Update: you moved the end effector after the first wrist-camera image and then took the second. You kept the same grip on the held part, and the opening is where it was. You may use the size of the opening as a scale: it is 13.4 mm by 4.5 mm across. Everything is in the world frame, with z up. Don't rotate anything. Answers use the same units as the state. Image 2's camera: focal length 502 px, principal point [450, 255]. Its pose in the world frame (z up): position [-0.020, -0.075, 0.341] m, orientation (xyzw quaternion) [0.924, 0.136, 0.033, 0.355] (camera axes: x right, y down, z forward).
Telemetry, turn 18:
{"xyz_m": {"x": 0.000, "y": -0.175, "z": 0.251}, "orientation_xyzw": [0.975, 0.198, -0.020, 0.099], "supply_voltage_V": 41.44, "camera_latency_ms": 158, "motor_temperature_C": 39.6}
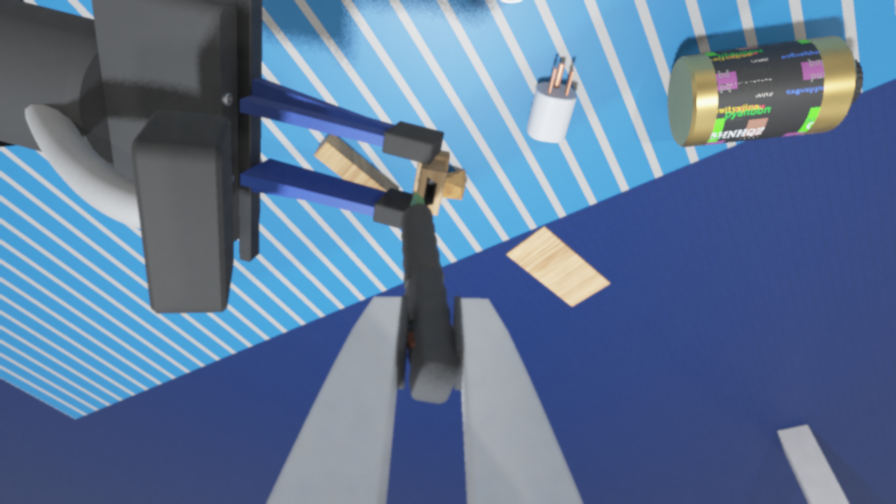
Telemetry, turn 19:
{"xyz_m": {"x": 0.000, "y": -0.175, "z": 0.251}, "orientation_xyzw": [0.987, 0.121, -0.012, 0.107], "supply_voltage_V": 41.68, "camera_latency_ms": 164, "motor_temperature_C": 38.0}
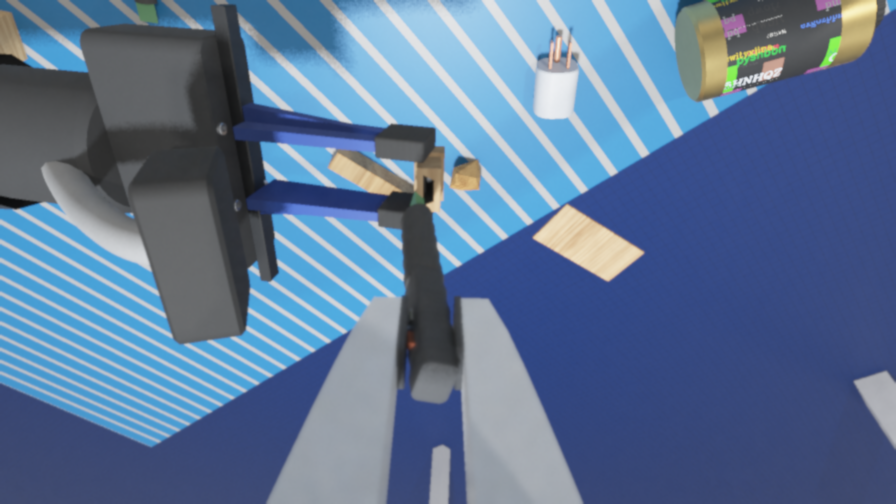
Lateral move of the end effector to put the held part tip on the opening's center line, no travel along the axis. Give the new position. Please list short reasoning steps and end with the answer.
Now at {"x": 0.000, "y": -0.175, "z": 0.251}
Move by {"x": 0.004, "y": 0.005, "z": -0.001}
x: 0.000 + 0.004 = 0.004
y: -0.175 + 0.005 = -0.170
z: 0.251 - 0.001 = 0.250
Final answer: {"x": 0.004, "y": -0.170, "z": 0.250}
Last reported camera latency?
164 ms
